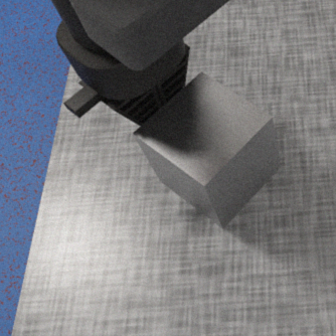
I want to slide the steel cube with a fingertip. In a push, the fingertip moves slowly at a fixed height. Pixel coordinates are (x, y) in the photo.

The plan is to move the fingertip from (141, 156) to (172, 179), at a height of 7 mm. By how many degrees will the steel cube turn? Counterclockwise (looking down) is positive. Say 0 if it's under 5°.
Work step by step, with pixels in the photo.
In the photo, it goes mostly right.
The center of mass is at (212, 151). Projected to the push's height, it's at (218, 168).
The push's line passes below the center of mass.
Pushing right, below the center of mass, turns it counterclockwise.
Answer: 6
